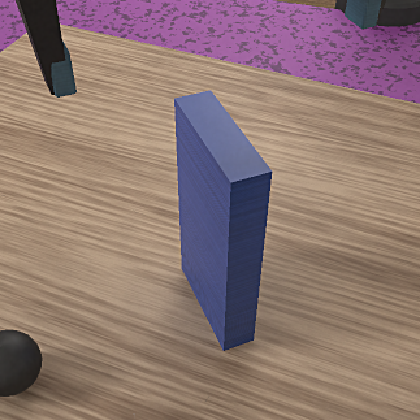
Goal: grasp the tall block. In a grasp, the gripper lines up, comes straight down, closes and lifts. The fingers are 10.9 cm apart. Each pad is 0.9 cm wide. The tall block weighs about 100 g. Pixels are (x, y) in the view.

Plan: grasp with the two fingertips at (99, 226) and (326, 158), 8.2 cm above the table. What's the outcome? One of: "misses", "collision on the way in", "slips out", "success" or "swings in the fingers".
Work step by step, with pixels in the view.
Way in: clear.
The fingers overlap it by 3.0 cm from their tips.
Width at the pads: 1.6 cm
Once gripped, the pads press on it head-on.
Weight: about 100 g
Center of mass: (217, 230), 0.1 cm horizontally from the middle of where it's gripped
The pads can hold that.
Answer: success
